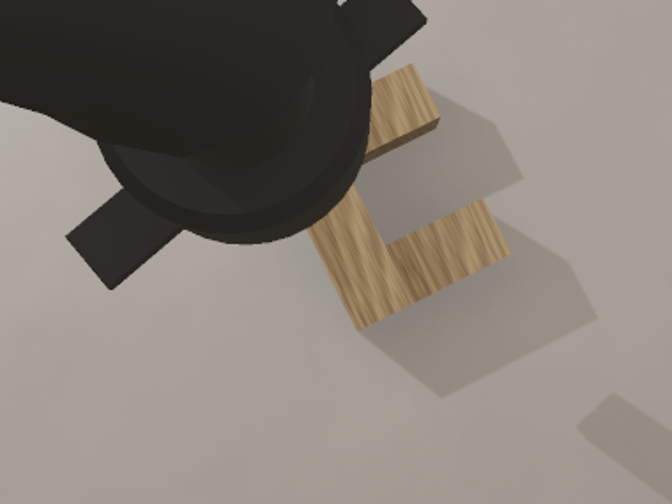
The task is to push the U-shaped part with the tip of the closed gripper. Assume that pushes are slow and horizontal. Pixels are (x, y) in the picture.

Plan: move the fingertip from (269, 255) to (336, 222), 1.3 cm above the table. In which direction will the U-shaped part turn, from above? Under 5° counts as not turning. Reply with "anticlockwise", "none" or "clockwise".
none
